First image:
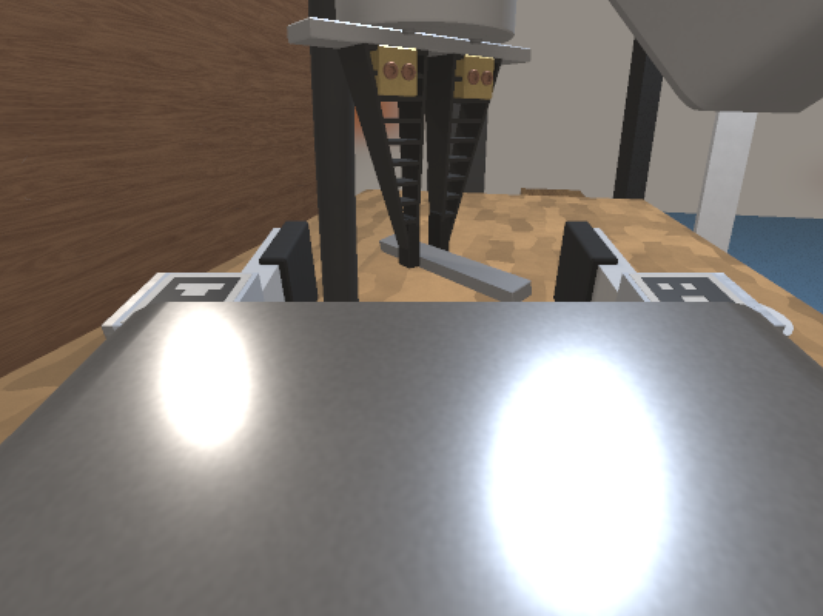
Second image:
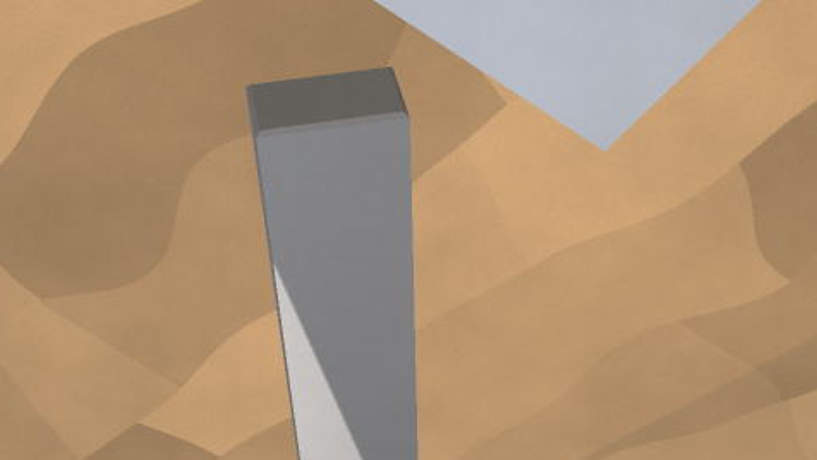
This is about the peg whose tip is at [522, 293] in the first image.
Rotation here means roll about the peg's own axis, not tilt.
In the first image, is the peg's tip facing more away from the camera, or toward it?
toward
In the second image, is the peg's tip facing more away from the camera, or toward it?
toward
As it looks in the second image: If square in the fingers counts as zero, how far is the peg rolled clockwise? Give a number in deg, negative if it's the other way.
-13
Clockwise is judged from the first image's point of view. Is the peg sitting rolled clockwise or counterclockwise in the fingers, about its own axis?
counterclockwise
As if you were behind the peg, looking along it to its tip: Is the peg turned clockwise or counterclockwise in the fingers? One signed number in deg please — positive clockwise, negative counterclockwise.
13
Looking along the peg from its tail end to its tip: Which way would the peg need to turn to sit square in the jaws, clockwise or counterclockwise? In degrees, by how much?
13° counterclockwise
